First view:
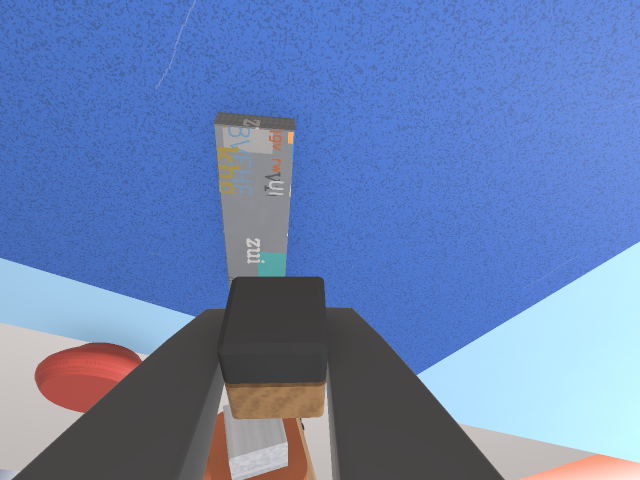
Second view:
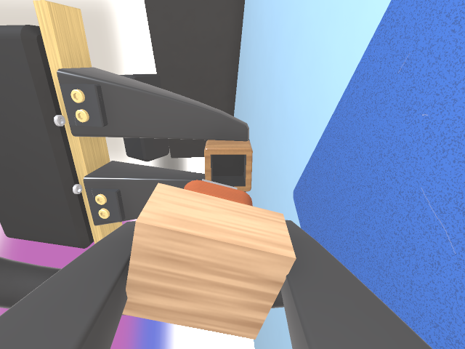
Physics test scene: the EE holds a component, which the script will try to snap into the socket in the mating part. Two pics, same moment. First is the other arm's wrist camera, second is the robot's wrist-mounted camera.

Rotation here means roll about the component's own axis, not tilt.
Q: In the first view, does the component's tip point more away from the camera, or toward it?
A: Toward

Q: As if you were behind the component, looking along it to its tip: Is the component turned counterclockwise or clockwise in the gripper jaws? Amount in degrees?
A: Clockwise, 15 degrees

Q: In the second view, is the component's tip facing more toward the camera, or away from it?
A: Away

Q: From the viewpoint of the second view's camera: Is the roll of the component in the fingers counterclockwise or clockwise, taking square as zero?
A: Clockwise
